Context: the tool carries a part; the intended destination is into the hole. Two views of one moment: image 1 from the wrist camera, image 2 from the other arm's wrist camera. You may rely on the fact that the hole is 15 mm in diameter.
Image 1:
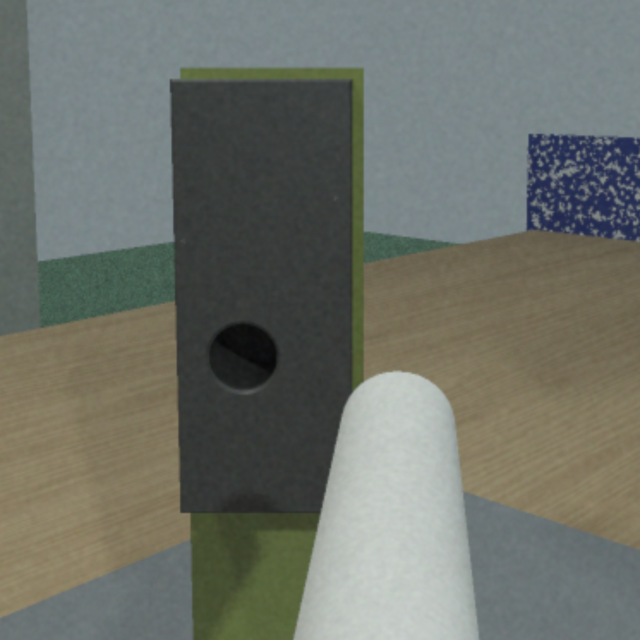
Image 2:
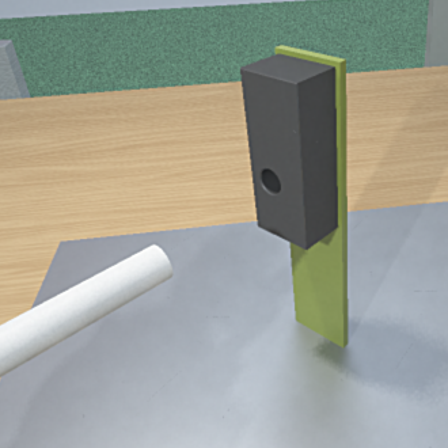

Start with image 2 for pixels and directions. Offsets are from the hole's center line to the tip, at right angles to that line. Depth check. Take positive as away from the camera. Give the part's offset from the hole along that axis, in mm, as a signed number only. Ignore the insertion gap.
-34
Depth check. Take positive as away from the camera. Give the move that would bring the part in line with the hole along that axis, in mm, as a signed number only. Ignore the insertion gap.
+34
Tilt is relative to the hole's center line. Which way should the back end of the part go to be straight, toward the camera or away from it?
Toward the camera, by 3°.
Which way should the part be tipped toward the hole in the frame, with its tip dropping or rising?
rising
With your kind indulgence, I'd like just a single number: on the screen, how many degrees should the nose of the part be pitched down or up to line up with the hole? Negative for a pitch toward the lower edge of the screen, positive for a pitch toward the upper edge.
+2°
